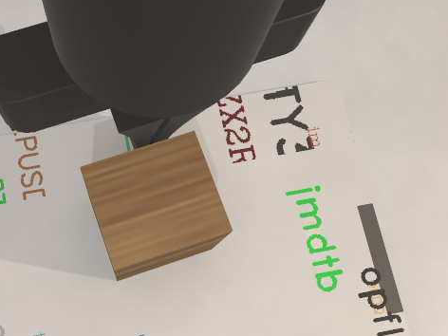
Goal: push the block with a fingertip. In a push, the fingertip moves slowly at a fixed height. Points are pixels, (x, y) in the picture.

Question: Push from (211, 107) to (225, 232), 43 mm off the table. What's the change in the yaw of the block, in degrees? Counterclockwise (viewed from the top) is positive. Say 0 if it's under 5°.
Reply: -10
